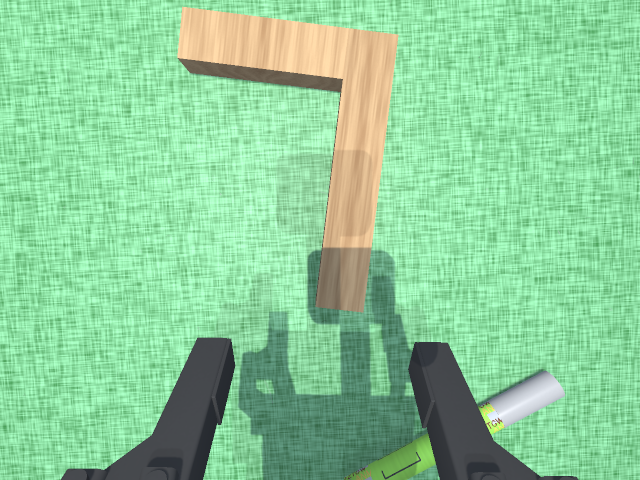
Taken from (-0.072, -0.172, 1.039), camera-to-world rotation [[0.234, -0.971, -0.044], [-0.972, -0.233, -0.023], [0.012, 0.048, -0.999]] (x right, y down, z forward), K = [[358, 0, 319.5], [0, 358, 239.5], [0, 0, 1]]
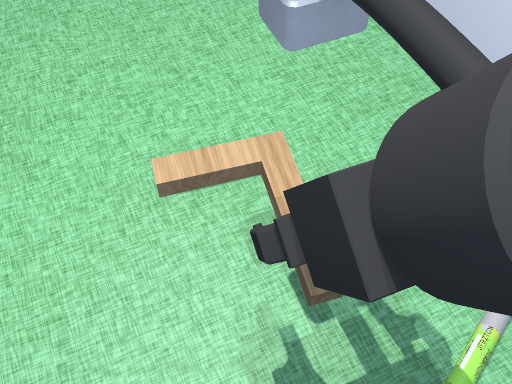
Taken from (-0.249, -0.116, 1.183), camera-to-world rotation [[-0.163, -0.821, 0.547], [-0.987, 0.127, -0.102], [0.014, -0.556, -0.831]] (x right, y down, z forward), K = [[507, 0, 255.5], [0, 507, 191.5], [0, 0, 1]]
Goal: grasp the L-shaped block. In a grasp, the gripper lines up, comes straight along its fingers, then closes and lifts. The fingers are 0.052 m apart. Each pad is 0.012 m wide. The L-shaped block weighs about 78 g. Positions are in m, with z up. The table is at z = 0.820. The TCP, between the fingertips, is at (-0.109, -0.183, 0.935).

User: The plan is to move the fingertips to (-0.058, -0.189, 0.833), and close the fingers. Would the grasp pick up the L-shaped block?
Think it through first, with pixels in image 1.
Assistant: Open fingertips: (305, 205) and (395, 208)
Their height above the table: 0.013 m
Way in: clear.
The fingers overlap it by 0.011 m from their tips.
Width at the pads: 0.028 m
Once gripped, the pads press on it about 5° from head-on.
Weight: about 78 g
Center of mass: (321, 130)
The pads can hold that.
Answer: Yes

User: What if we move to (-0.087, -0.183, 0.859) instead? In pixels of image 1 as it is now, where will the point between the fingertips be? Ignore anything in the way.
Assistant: (329, 257)

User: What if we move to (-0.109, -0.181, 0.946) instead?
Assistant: (315, 366)

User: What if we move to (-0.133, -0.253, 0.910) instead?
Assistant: (487, 433)
